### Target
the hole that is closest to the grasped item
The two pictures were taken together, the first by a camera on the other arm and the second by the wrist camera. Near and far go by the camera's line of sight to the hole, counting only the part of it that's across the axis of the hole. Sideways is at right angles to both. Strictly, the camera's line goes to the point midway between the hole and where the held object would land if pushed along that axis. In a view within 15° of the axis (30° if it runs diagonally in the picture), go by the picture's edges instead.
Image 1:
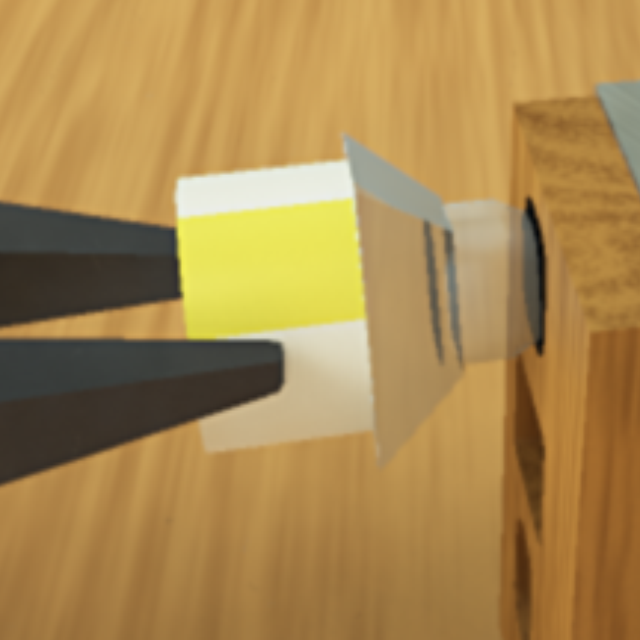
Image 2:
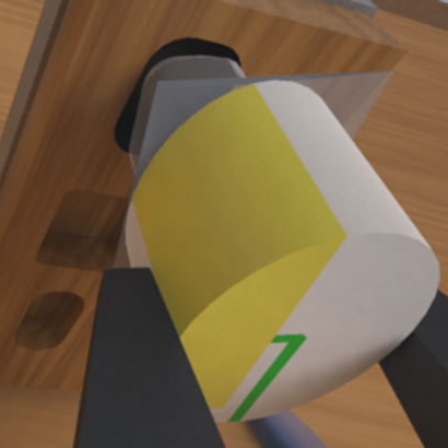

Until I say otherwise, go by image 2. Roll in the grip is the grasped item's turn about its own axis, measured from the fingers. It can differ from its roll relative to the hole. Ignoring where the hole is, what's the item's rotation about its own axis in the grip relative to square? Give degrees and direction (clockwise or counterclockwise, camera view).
3° counterclockwise
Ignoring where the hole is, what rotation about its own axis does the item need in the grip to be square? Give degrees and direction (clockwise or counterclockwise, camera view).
3° clockwise
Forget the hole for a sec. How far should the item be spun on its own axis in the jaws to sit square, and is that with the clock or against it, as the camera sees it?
3 degrees with the clock
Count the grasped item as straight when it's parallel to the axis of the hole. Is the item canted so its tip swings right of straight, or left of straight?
Right
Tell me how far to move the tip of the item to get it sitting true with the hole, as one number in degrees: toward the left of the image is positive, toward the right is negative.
2°
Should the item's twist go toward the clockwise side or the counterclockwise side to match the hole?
clockwise
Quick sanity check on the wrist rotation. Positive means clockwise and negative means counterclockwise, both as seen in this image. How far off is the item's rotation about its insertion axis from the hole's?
-16°
